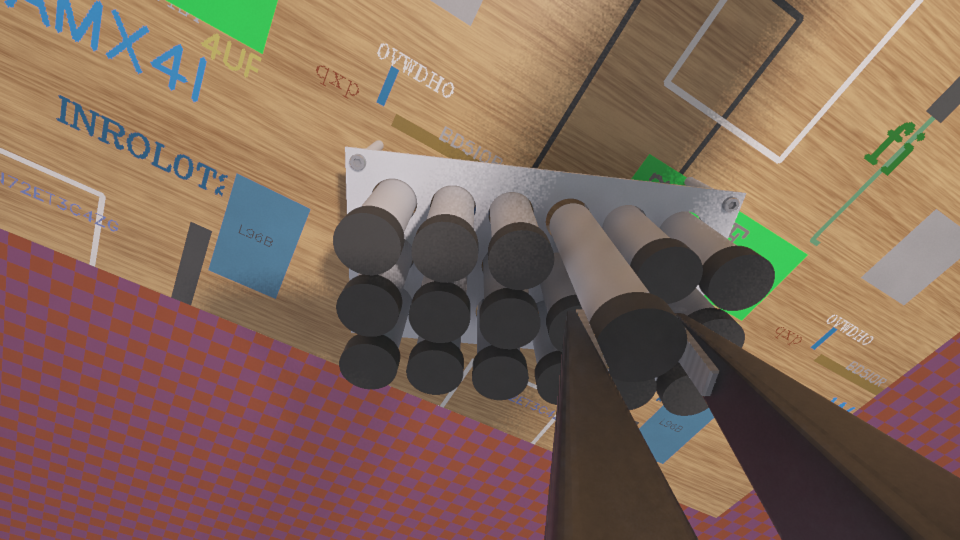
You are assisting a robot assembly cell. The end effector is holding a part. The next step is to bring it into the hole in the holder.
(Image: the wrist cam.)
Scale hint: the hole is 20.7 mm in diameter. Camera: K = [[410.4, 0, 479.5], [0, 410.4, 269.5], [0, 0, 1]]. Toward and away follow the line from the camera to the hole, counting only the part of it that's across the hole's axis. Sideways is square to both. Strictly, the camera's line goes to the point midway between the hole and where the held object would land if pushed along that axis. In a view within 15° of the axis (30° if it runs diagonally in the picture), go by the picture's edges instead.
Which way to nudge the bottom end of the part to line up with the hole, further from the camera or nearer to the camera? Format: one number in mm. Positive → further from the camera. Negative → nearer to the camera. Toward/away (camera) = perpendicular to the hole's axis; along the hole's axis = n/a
0.4
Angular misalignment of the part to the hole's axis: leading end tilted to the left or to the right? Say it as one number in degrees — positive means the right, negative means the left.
0
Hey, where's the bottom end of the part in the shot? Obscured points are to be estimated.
(570, 223)
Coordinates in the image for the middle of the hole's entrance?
(568, 220)
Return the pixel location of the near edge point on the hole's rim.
(557, 202)
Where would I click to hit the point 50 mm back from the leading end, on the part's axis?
(599, 275)
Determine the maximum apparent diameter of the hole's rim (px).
47 px
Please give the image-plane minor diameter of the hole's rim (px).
41 px
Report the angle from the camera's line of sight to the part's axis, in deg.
23°
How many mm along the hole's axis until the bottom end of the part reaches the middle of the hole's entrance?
5.1 mm
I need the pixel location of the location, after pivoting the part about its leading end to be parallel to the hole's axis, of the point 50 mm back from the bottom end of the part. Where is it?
(600, 274)
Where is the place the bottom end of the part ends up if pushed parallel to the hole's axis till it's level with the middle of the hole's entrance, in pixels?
(568, 219)
